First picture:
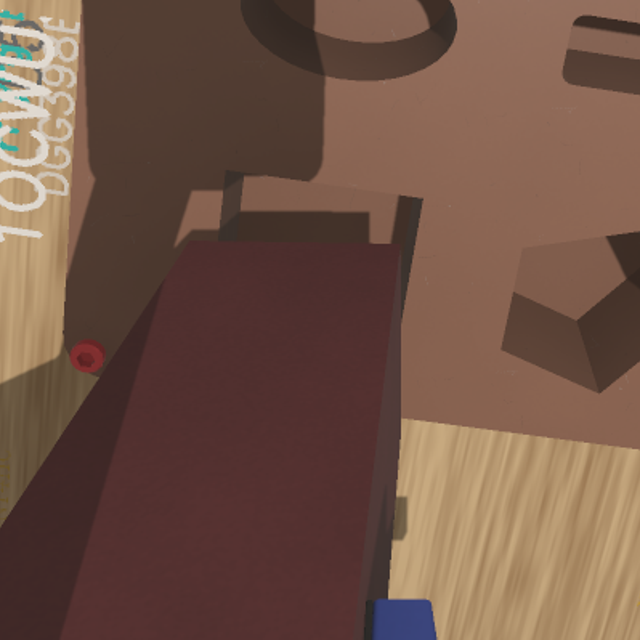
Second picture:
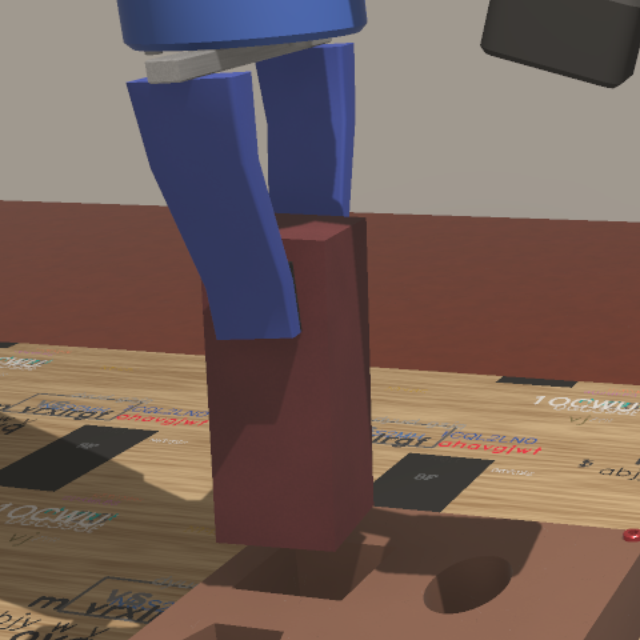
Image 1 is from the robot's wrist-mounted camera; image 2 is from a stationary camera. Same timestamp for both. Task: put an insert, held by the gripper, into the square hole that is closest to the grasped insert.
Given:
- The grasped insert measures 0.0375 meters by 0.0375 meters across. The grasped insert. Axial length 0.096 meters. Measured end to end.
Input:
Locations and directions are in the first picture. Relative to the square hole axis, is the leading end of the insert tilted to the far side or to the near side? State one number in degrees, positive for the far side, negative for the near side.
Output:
2.5
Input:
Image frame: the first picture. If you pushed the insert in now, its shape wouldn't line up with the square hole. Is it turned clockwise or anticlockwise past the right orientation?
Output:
It's turned anticlockwise past it.
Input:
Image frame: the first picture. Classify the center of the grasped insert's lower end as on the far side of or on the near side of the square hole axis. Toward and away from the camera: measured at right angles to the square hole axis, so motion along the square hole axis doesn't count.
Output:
far side
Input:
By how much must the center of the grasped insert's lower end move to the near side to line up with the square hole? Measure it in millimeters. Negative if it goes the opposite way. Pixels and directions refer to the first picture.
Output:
5
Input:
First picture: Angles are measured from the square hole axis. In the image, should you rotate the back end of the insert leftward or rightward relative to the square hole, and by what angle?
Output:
Rightward, 2.8°
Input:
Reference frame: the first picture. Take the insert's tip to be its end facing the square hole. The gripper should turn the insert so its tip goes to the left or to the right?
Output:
So the tip goes to the left.
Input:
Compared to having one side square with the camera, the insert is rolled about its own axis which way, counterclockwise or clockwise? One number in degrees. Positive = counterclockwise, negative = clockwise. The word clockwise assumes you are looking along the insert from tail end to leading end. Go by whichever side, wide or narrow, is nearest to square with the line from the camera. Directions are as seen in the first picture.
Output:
17.1
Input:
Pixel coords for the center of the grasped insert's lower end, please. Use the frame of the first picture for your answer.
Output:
[297, 337]
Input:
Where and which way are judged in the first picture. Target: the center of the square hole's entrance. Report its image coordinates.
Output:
[312, 272]
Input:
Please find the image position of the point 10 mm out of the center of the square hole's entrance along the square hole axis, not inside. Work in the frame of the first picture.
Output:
[306, 299]
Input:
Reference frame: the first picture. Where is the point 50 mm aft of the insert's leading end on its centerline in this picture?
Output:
[233, 547]
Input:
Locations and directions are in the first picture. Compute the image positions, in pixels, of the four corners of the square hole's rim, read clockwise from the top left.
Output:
[225, 169], [423, 198], [393, 367], [206, 342]
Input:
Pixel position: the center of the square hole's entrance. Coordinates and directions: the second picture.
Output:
[316, 567]
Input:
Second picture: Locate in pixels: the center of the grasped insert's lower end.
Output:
[297, 523]
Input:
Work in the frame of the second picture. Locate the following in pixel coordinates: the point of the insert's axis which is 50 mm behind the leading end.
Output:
[291, 372]
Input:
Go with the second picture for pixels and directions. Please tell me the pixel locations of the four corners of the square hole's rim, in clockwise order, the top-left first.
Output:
[231, 588], [293, 536], [396, 547], [341, 601]
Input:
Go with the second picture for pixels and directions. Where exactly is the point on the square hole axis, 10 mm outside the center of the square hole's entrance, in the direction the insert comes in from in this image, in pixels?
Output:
[313, 538]
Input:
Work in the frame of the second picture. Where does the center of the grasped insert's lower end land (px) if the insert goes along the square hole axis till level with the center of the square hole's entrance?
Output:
[302, 565]
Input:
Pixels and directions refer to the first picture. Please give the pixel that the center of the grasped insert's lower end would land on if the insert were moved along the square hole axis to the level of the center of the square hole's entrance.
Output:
[307, 294]
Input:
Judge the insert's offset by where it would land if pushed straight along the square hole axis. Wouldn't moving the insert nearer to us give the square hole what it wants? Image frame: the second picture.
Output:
Yes
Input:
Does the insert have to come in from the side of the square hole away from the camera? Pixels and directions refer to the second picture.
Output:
Yes
